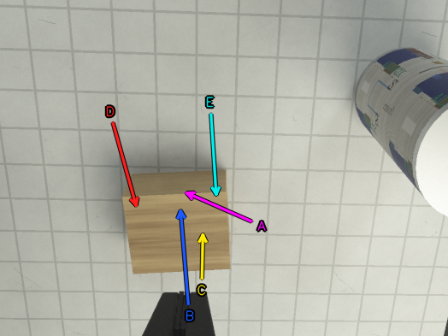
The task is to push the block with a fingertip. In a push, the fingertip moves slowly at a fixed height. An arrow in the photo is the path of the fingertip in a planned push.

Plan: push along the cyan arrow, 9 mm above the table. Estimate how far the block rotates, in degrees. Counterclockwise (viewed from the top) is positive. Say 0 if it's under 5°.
-19
